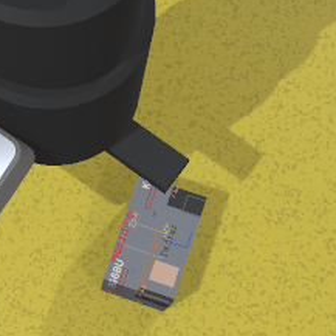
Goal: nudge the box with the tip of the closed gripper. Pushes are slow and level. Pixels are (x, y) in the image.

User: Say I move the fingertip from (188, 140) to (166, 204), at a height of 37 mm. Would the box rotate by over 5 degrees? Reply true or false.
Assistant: false

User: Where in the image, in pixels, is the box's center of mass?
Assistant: (151, 245)
